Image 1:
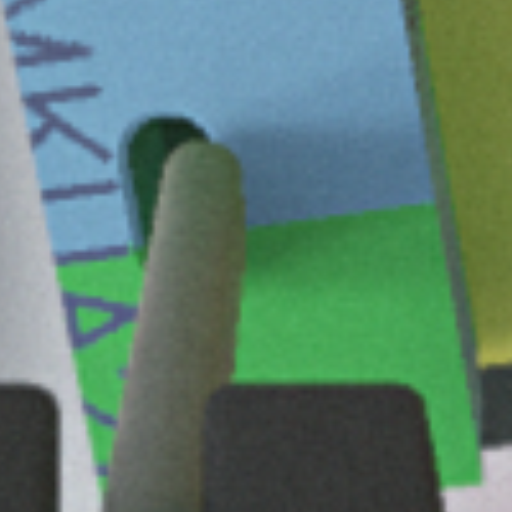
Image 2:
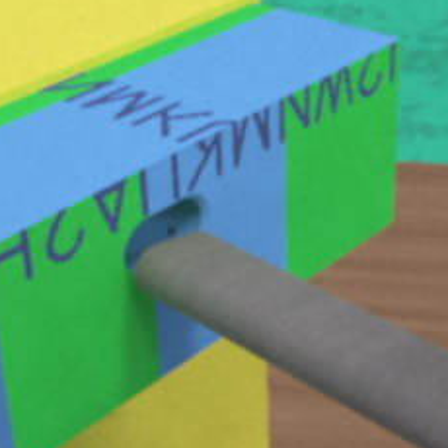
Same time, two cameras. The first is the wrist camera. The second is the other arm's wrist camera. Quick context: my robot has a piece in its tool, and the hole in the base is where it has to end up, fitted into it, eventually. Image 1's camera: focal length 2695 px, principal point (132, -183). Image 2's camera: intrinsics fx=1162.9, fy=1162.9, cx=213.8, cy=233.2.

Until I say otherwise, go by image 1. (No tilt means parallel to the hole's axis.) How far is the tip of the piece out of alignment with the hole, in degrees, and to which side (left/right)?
2 degrees, left

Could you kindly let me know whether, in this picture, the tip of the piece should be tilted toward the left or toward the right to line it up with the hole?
The tip should be tilted toward the right.

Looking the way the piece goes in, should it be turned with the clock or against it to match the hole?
Against it

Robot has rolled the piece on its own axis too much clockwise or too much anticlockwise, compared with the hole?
clockwise

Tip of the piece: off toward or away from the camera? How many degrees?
Toward, 3°

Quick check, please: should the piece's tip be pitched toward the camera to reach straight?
No
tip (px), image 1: (205, 218)
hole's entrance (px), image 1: (177, 200)
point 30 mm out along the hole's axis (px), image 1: (121, 398)
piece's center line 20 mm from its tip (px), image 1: (183, 367)
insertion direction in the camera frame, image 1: [0.11, -0.19, 0.97]
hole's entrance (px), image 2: (168, 237)
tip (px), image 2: (174, 260)
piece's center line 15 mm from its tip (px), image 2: (290, 322)
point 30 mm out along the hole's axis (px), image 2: (436, 351)
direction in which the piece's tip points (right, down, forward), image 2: [-0.70, -0.34, 0.63]
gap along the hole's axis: 2 mm
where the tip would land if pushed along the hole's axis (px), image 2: (163, 255)
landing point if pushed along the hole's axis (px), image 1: (207, 209)
